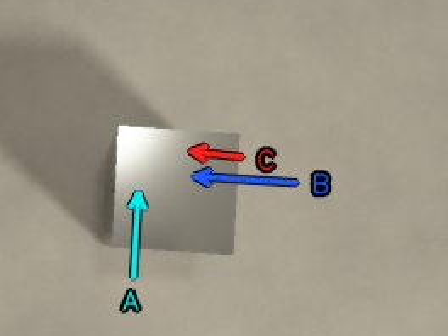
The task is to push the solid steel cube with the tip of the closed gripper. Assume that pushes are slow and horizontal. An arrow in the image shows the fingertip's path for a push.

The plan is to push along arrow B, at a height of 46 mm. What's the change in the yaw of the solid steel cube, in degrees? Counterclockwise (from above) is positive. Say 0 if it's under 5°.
14
